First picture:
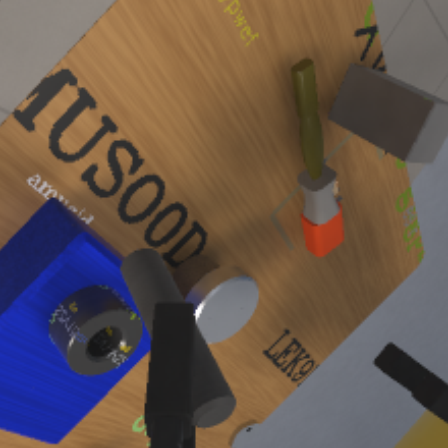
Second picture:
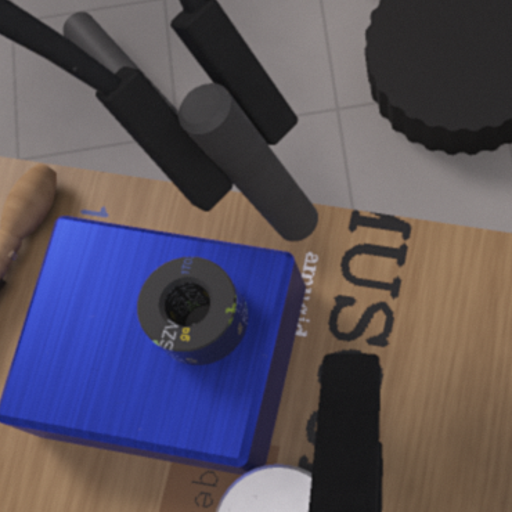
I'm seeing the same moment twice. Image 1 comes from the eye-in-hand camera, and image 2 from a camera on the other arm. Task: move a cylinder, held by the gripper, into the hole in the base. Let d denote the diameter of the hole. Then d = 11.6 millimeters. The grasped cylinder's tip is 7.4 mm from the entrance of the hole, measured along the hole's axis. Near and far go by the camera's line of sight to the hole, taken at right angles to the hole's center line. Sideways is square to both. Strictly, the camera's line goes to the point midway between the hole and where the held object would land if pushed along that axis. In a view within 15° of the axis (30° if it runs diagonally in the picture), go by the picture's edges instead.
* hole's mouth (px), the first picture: (106, 344)
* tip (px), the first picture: (139, 261)
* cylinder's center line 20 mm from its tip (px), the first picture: (168, 319)
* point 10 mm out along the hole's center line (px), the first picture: (123, 365)
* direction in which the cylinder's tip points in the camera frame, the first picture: [-0.40, -0.75, 0.52]
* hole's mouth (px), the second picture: (186, 302)
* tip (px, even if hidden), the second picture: (299, 223)
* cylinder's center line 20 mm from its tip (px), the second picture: (264, 180)
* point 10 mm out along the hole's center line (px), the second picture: (172, 288)
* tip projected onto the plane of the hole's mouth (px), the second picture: (304, 236)
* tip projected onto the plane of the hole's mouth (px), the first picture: (125, 245)

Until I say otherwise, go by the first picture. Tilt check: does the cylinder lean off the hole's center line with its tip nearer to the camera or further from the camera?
nearer

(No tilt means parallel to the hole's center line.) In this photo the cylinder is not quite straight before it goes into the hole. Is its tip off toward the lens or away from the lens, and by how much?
Toward the lens, 2°

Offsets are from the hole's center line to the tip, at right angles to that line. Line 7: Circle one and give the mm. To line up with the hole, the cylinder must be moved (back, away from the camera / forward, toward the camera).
Back, away from the camera, 26 mm

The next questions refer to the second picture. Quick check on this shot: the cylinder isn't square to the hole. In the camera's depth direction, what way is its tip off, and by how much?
Toward the camera, 9°

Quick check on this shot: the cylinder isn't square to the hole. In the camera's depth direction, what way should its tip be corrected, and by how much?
Away from the camera, 9°
